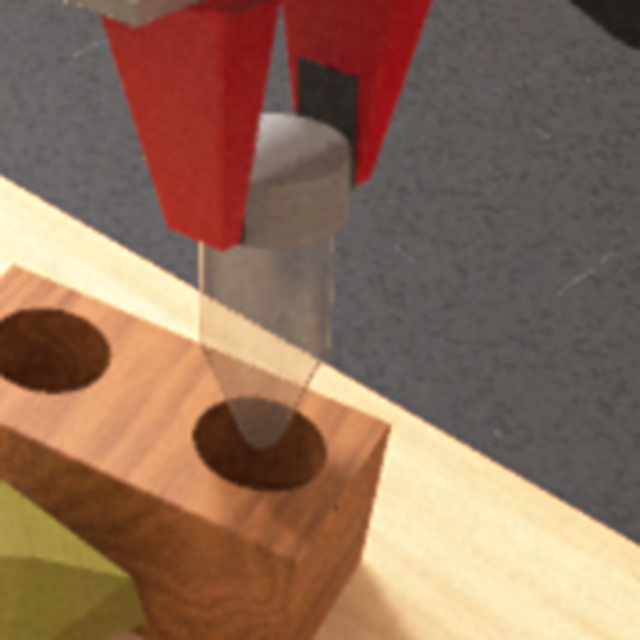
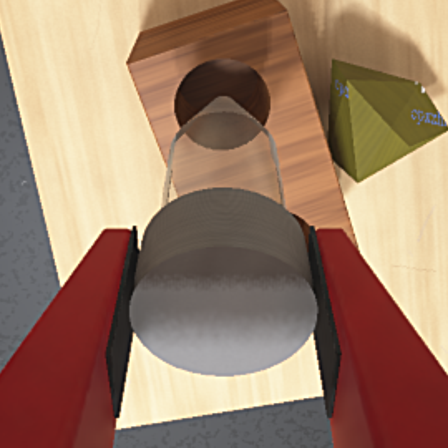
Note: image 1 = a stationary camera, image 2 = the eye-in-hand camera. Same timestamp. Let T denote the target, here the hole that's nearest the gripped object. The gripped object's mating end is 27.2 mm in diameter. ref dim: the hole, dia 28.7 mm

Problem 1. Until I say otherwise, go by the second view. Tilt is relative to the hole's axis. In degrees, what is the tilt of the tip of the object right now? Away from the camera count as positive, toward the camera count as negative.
-10.9°
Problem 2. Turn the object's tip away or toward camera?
away
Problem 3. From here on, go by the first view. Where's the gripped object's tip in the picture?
(261, 438)
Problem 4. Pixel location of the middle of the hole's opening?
(259, 443)
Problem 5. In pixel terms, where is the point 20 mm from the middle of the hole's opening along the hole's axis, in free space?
(271, 374)
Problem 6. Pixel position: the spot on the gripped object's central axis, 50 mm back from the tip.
(266, 231)
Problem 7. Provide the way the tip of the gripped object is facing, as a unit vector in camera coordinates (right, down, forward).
[0.05, 0.92, 0.39]
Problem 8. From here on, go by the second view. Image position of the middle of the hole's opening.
(222, 105)
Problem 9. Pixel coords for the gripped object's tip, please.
(223, 106)
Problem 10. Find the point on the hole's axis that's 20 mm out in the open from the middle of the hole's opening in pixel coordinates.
(227, 132)
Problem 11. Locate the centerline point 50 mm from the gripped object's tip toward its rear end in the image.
(223, 233)
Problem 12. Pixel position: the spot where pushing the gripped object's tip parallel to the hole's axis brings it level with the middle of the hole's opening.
(223, 104)
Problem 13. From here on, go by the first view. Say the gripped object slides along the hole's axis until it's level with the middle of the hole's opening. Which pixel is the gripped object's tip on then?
(260, 444)
